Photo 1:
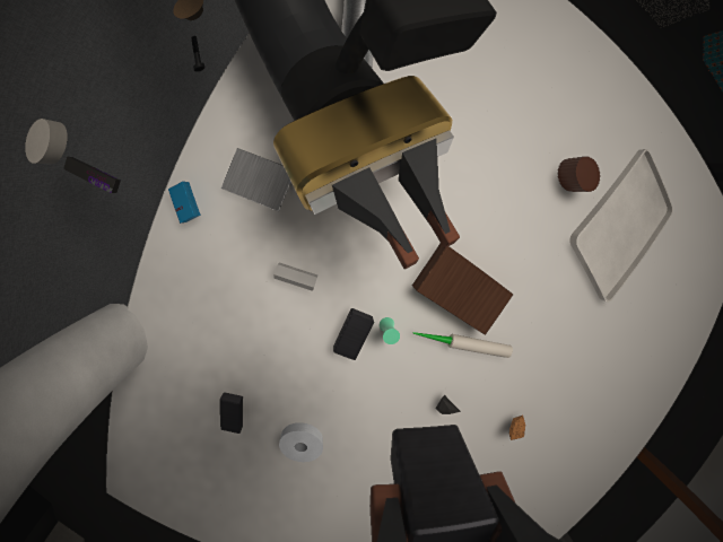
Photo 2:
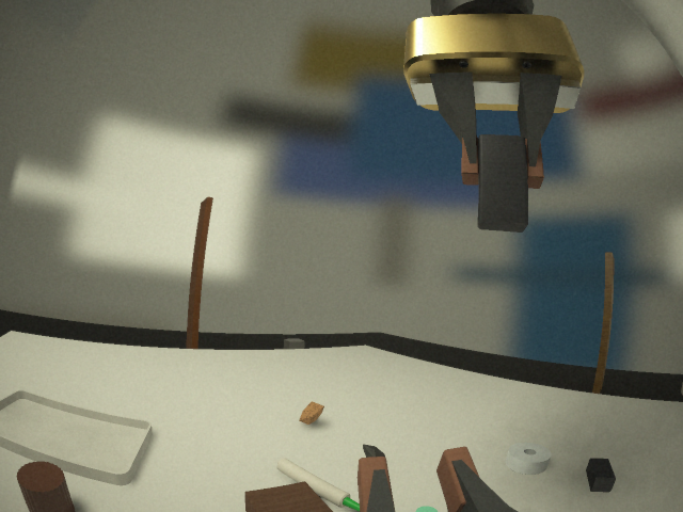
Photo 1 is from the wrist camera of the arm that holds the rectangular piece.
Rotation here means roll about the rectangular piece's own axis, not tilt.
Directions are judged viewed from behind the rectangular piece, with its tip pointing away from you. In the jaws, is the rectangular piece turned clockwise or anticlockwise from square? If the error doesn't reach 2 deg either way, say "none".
none
